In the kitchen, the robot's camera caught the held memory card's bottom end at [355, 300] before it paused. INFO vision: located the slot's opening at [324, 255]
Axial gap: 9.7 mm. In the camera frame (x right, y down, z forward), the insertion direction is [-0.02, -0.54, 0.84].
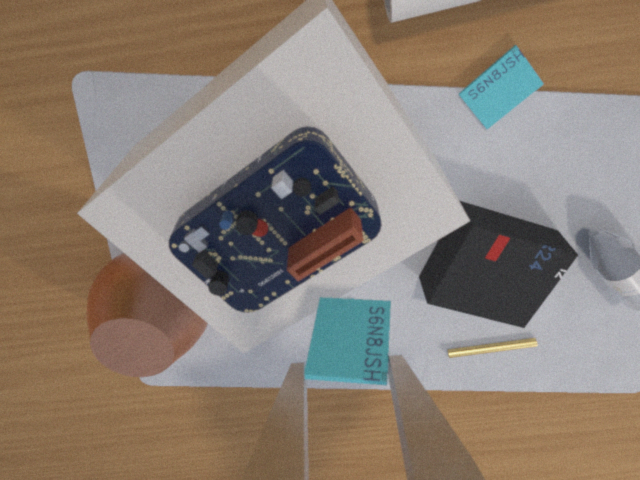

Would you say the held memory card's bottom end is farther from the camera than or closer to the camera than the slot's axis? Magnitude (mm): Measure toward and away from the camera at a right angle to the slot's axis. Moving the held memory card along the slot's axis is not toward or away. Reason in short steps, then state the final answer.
Leading end at [355, 300], slot at [324, 255]
Gap along the axis ≈ 9.7 mm
Pushed straight in, it lands at [353, 283]
Its miss has a component of 29.4 px farther from the camera
Scale that way ≈ 2.33 px/mm
Offset = 29.4 / 2.33 = 12.6 mm
Answer: Farther, 12.6 mm
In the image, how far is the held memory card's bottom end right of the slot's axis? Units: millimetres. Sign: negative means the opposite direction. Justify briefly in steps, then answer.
Leading end at [355, 300], slot at [324, 255]
Gap along the axis ≈ 9.7 mm
Pushed straight in, it lands at [353, 283]
Its miss has a component of 26.0 px right
Scale that way ≈ 2.88 px/mm
Offset = 26.0 / 2.88 = 9.0 mm
Answer: +9.0
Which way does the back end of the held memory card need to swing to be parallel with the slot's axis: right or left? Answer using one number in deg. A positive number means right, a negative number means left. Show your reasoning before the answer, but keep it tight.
Leading end at [355, 300]
30 mm back along its center line: [345, 374]
If it were straight, that would be at [362, 368]
The difference has a component of 17.6 px left
At about 3.48 px/mm, that's 17.6 / 3.48 = 5.1 mm
Its back end leans asin(5.1 / 30) = 10° that way, so its leading end points right
Answer: +10
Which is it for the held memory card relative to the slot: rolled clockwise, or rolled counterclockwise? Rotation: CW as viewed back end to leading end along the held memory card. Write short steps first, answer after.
Across its leading end, its midline runs from [320, 298] to [390, 302]
Matched to the slot, that would run from [326, 312] to [385, 288]
So it's rolled about 33° clockwise
Answer: Clockwise
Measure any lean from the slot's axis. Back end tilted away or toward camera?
away
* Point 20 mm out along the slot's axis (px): [326, 292]
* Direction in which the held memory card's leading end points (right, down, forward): [0.14, -0.62, 0.77]
